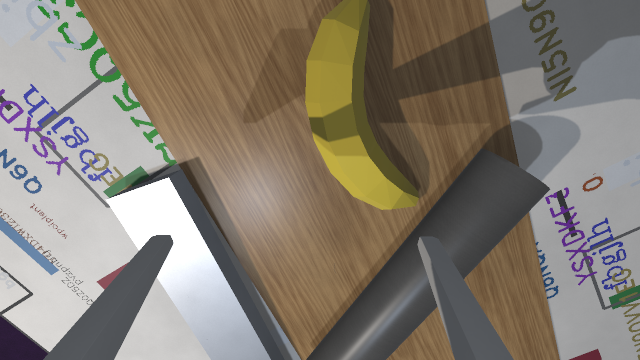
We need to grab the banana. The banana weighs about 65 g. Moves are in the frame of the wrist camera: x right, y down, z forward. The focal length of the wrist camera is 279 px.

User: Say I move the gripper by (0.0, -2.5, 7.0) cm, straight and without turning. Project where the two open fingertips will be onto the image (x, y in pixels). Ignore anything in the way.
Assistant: (229, 178) and (380, 179)

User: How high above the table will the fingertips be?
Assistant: 0.2 cm

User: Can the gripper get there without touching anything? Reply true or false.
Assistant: false

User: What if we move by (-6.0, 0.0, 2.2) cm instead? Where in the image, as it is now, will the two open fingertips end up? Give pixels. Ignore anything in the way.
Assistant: (71, 229) and (276, 230)

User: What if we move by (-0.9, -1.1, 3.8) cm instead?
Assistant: (193, 203) and (377, 204)

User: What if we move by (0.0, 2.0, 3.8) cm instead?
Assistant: (210, 261) and (393, 262)

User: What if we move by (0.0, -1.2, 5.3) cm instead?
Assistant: (219, 199) and (386, 200)
